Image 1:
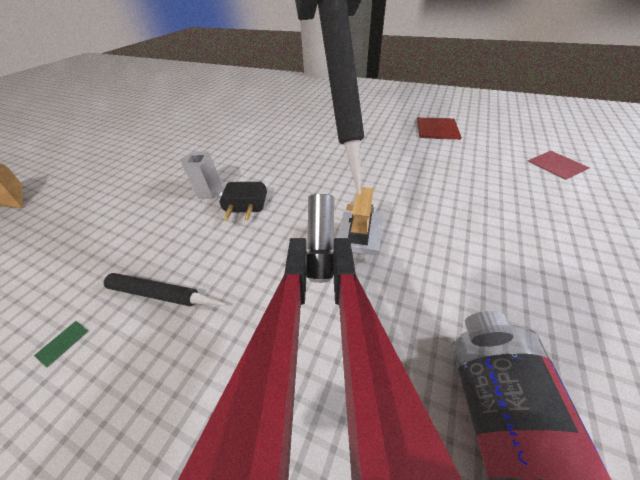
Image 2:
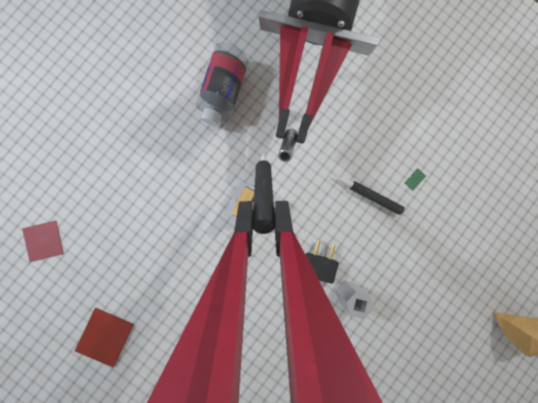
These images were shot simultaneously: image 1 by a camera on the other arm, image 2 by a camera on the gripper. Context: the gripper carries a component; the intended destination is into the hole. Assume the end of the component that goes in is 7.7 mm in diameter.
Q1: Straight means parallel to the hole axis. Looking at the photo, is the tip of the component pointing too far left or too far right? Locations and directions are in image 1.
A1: It's pointing too far right.
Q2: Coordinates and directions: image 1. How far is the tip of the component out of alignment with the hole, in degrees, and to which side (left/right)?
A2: 10 degrees, right
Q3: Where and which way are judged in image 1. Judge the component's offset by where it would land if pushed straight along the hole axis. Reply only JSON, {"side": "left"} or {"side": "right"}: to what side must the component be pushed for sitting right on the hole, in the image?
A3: {"side": "left"}
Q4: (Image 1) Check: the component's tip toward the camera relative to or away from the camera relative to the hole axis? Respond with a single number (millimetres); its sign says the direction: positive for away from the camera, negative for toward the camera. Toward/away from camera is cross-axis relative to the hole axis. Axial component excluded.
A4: +4
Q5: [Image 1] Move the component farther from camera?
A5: No
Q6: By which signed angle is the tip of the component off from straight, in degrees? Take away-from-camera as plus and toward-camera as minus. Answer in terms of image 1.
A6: +14°
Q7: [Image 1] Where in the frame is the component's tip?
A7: [359, 194]
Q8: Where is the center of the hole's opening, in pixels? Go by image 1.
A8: [321, 196]
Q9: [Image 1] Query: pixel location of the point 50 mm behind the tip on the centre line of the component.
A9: [343, 85]
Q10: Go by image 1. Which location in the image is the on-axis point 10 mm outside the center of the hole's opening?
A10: [321, 175]
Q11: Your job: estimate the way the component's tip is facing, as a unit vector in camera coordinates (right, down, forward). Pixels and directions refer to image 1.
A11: [0.17, 0.96, 0.20]
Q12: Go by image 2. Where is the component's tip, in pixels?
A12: [263, 154]
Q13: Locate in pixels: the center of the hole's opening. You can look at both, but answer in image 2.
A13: [285, 156]
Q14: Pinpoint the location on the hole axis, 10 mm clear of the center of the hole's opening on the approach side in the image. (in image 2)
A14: [283, 163]
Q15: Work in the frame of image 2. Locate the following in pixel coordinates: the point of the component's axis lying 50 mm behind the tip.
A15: [263, 182]
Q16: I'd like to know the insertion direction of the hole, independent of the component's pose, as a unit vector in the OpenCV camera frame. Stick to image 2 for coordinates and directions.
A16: [0.21, -0.70, 0.68]
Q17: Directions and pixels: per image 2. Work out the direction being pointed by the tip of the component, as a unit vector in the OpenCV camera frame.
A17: [-0.02, -0.57, 0.82]
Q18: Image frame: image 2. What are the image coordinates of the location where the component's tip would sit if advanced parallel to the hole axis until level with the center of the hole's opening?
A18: [263, 153]
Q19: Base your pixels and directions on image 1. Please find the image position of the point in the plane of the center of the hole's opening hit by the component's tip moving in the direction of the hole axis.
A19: [359, 197]
